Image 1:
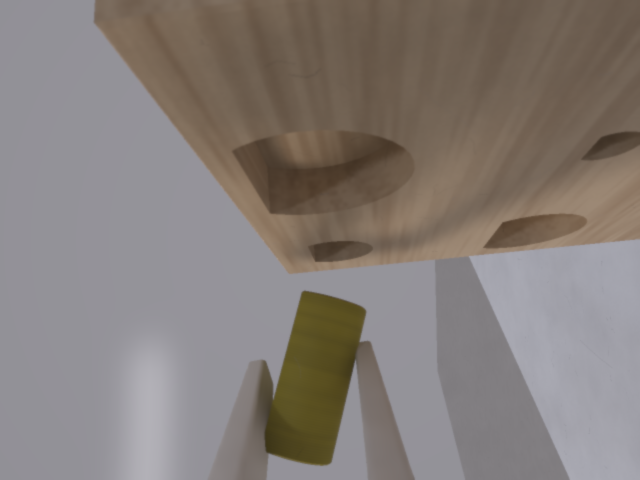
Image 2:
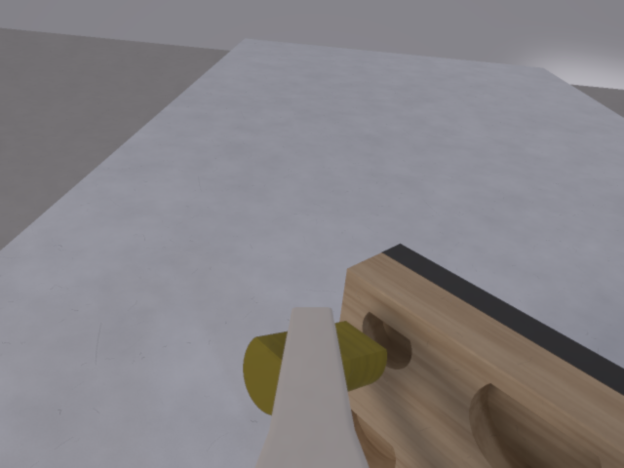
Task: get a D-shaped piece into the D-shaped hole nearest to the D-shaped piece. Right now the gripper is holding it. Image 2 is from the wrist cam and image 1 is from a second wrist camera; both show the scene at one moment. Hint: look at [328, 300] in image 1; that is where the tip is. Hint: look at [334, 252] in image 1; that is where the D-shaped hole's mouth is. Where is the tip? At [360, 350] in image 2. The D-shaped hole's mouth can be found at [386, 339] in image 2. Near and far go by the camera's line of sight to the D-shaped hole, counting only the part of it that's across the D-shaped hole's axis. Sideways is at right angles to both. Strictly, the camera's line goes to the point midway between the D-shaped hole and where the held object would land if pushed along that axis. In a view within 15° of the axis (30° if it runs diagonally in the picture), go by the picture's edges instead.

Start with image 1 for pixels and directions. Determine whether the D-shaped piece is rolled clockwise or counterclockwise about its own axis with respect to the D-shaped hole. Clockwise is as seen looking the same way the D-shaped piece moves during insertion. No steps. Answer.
counterclockwise

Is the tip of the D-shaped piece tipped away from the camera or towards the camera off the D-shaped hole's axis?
towards

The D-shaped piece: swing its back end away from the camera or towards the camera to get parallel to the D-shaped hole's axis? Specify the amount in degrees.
towards, 2°

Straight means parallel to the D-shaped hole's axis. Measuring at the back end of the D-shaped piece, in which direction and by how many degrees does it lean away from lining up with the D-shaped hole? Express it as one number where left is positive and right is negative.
+19°

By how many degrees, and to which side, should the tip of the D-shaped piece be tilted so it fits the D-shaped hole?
19° to the left

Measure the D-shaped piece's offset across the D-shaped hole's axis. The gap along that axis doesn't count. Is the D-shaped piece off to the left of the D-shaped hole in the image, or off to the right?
It's off to the left.

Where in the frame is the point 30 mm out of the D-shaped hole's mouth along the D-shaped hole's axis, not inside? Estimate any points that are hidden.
[343, 361]

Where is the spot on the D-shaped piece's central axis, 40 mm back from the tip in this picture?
[290, 451]

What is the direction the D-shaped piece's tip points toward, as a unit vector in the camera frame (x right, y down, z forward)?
[0.25, -0.94, 0.23]

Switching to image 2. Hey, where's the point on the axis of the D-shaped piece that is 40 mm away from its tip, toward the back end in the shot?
[268, 374]

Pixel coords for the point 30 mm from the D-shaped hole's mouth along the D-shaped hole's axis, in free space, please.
[322, 379]

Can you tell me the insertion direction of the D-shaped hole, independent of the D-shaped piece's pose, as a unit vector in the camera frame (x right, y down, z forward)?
[0.74, -0.28, 0.61]

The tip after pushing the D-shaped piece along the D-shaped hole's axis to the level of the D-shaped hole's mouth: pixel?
[387, 333]

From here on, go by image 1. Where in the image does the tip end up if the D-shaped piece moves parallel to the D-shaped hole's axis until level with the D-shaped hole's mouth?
[324, 253]

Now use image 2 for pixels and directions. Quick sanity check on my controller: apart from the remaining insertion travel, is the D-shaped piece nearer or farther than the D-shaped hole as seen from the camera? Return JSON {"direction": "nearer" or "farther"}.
{"direction": "nearer"}

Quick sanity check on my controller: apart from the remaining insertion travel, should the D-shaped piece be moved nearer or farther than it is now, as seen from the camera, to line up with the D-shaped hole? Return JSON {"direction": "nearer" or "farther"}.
{"direction": "farther"}

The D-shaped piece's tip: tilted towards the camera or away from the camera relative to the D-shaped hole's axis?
away
